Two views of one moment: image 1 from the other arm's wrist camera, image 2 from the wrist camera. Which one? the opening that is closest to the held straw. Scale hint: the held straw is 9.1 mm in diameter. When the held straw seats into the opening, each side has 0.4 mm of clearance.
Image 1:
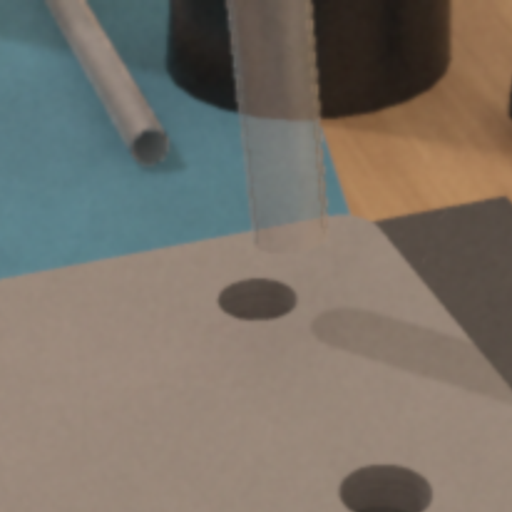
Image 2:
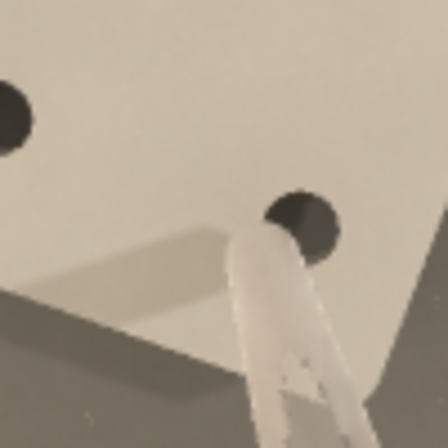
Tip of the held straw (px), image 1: (290, 236)
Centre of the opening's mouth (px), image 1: (257, 299)
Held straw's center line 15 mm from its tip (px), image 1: (279, 116)
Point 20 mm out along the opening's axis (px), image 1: (258, 152)
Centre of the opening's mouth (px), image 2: (300, 229)
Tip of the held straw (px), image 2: (262, 258)
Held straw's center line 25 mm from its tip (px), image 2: (275, 302)
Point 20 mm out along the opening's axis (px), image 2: (292, 264)
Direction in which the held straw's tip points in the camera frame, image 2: [-0.10, -0.16, 0.98]
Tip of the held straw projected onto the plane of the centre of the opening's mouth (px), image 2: (267, 241)
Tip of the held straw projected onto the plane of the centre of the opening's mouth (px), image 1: (289, 308)
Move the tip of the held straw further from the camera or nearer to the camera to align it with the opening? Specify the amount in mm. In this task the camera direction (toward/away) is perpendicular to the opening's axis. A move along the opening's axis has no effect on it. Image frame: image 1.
Further, 2.2 mm
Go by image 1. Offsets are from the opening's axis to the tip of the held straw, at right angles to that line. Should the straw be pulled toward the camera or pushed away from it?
pushed
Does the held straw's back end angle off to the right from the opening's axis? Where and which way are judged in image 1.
No
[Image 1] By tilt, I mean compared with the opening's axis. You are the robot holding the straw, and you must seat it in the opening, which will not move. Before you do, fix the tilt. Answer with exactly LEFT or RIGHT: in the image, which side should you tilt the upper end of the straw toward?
RIGHT
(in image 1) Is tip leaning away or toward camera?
toward
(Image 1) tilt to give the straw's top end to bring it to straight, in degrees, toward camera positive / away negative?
+4°
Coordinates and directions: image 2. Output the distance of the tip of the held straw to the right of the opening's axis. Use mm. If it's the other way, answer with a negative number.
-4.2
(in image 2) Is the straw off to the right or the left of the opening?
It's off to the left.
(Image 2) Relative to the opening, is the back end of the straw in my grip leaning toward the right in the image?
Yes
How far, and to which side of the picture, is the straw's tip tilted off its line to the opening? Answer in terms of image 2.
7° to the left
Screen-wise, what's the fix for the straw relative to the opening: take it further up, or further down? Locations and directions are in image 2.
Take it further up on the screen.
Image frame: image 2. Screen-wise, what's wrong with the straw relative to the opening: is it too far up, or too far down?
It's too far down on the screen.
